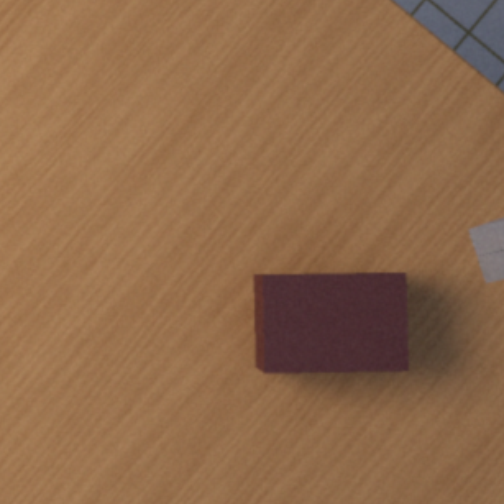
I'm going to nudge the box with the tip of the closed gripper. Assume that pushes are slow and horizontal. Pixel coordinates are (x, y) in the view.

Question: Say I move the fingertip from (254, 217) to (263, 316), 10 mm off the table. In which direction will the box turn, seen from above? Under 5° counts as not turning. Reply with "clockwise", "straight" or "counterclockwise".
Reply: counterclockwise
